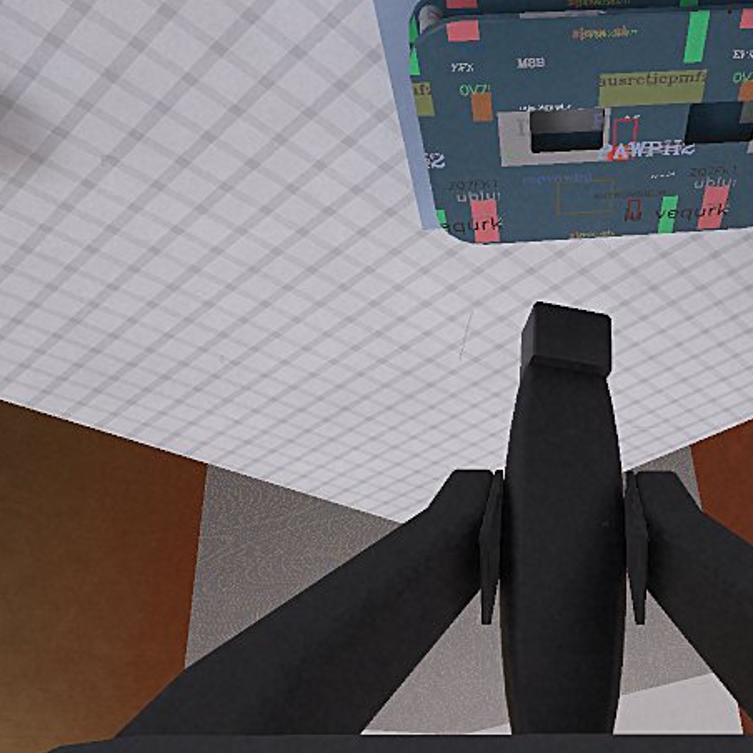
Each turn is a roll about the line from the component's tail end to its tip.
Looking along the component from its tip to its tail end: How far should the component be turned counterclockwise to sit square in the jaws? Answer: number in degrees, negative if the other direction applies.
-16
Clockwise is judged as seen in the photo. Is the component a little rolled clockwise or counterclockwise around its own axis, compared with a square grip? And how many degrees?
Clockwise, 16°
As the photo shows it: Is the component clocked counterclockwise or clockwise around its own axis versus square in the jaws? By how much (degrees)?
Clockwise, 16°
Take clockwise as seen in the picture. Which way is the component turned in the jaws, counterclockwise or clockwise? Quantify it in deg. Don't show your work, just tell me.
Clockwise, 16°
